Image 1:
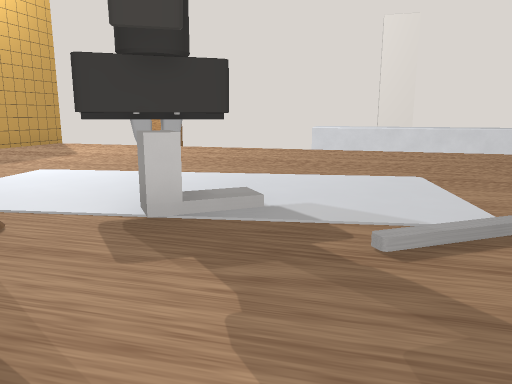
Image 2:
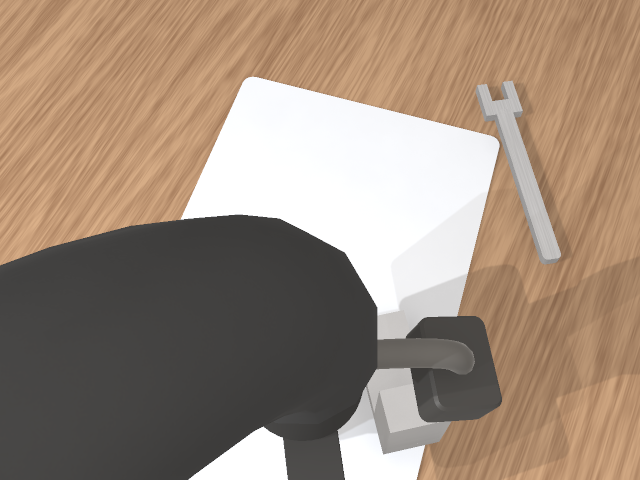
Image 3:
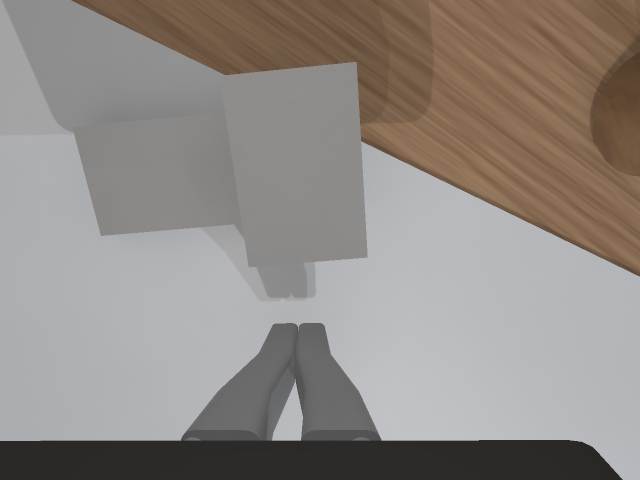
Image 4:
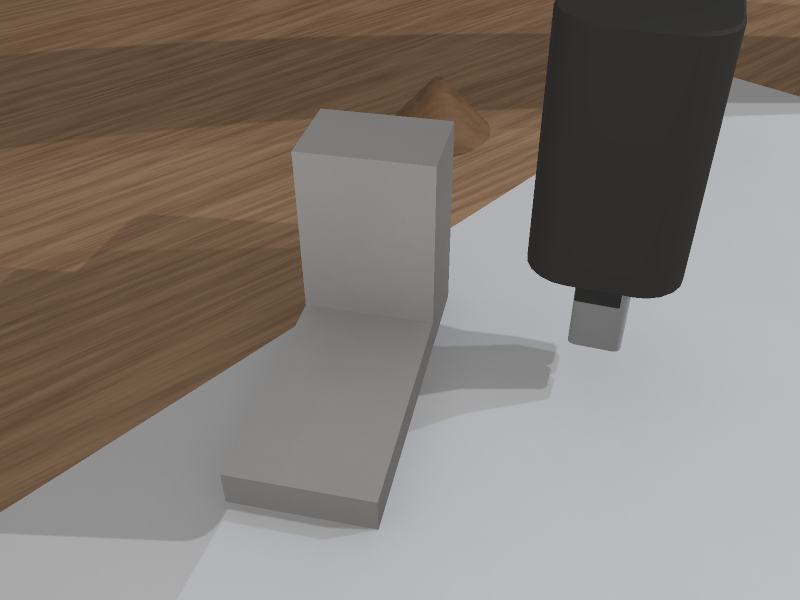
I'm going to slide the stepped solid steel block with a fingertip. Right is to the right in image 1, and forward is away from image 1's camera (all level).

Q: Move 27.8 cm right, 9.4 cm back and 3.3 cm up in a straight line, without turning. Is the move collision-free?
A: Yes
